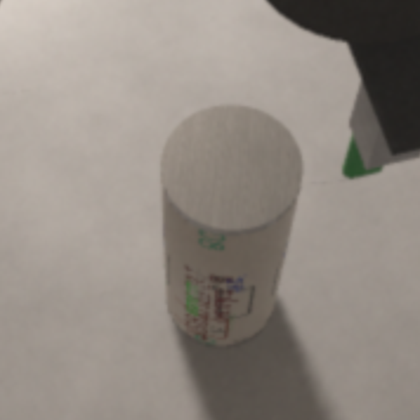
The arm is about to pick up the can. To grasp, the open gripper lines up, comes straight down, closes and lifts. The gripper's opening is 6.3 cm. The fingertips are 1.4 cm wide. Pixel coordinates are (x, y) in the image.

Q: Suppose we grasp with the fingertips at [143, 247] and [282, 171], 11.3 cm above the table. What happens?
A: A finger hits the can on the way in.
